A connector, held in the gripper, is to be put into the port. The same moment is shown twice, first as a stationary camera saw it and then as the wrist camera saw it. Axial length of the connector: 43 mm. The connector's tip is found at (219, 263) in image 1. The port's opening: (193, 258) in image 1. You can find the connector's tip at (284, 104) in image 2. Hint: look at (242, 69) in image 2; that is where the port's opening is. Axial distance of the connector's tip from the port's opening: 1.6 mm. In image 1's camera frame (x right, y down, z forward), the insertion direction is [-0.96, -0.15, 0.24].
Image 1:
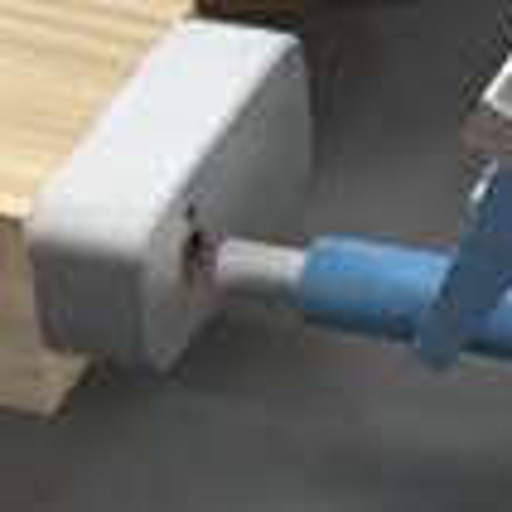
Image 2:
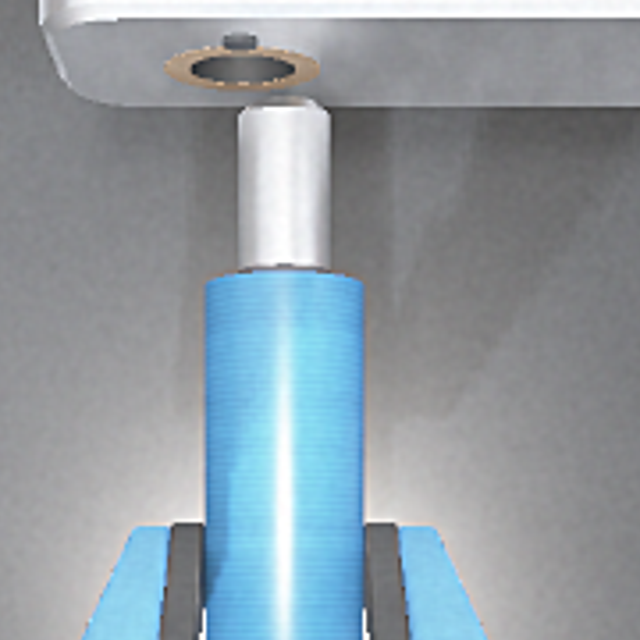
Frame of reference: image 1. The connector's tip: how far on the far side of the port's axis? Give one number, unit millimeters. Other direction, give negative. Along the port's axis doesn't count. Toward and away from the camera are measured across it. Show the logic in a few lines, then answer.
Image 1: tip at (219, 263), port at (193, 258)
Image 2: tip at (284, 104), port at (242, 69)
Let g be the gap along the axis, d the offset away from image 1's camera, and s the offset downward in image 1
s ≈ 0.1 mm
In image 1 it looks 2.7 mm out along the axis: 0.92 g + 0.38 d = 2.7
In image 2 it looks 2.5 mm across the axis (right is positive): 0.79 d - 0.61 s = 2.5
Solving: g = 1.6 mm, d = 3.2 mm
Answer: 3.2
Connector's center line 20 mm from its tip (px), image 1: (396, 294)
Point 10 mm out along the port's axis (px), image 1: (282, 273)
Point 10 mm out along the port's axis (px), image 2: (242, 236)
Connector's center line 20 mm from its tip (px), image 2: (284, 436)
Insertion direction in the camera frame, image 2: [0.00, -1.00, 0.09]
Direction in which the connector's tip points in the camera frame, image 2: [0.00, -1.00, 0.09]
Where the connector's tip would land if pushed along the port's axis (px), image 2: (284, 78)
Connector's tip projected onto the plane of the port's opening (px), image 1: (205, 261)

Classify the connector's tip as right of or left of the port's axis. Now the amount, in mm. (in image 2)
2.5 mm right

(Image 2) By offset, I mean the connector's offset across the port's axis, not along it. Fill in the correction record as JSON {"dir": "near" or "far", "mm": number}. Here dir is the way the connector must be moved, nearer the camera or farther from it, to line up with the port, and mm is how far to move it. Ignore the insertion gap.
{"dir": "near", "mm": 2.1}

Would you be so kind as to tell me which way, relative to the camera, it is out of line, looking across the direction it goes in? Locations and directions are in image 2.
Away from the camera
